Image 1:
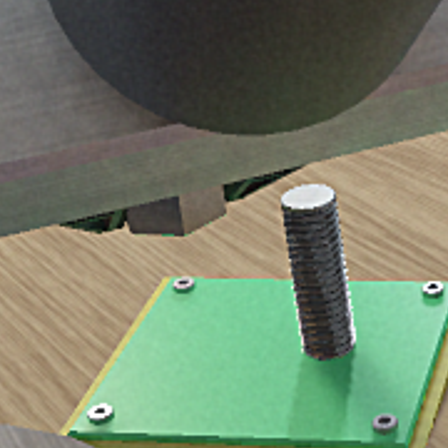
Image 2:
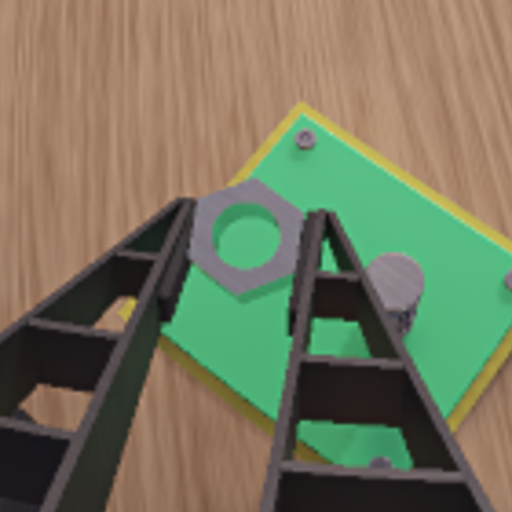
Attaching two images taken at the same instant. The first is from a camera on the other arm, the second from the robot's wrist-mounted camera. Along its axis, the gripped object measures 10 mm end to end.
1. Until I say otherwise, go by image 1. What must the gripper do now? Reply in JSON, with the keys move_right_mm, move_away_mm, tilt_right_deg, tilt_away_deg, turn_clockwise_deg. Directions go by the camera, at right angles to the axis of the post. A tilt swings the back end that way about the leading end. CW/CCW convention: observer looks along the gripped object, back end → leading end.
{"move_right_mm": 27.2, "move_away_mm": 1.4, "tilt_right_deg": -2, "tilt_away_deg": 2, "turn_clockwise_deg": 0}
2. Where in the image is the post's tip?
(308, 196)
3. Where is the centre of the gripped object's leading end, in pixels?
(174, 213)
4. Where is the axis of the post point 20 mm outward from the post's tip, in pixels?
(295, 107)
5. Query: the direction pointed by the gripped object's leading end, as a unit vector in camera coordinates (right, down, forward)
[0.03, 0.86, 0.50]
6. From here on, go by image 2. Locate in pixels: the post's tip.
(393, 281)
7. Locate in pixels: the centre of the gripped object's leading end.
(251, 248)
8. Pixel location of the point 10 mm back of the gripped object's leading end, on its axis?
(245, 235)
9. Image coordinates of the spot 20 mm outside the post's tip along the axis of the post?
(397, 254)
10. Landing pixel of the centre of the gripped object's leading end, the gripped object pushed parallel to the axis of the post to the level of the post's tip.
(251, 250)
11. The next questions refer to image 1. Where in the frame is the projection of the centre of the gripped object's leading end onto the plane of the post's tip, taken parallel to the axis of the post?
(175, 220)
